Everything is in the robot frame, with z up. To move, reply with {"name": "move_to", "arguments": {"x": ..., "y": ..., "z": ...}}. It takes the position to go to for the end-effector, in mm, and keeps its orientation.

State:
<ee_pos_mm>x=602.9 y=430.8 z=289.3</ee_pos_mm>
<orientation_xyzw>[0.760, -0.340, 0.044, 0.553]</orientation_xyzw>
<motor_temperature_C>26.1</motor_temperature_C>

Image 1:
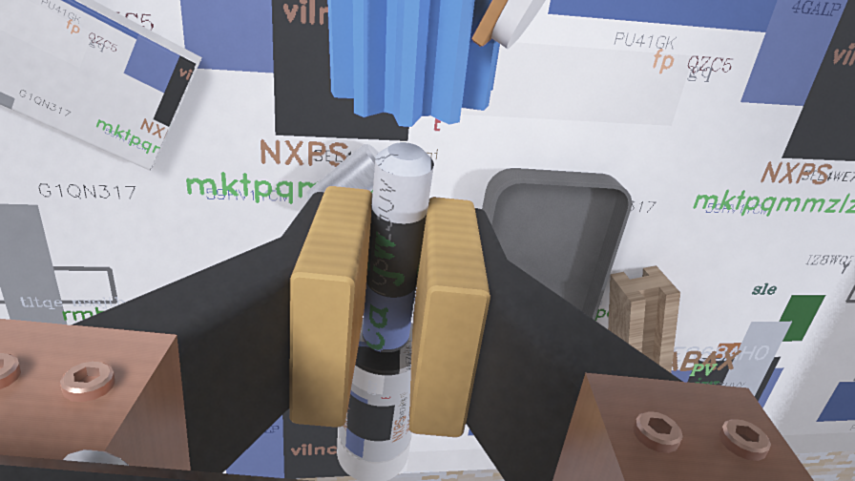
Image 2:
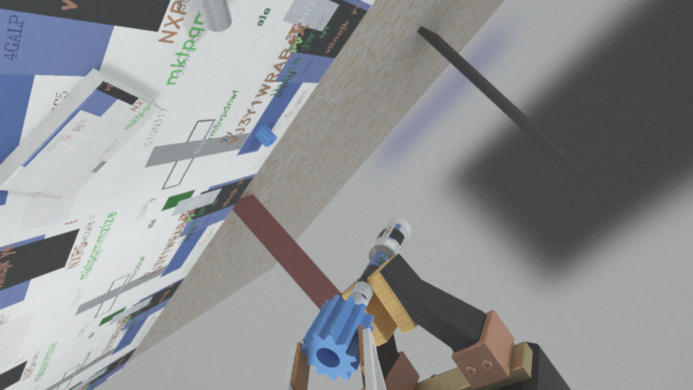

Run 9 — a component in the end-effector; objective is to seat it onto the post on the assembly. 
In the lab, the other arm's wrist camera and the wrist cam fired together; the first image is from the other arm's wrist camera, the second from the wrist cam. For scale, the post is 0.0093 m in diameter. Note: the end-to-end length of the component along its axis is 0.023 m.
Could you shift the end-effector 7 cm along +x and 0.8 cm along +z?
{"name": "move_to", "arguments": {"x": 672.9, "y": 430.8, "z": 297.3}}
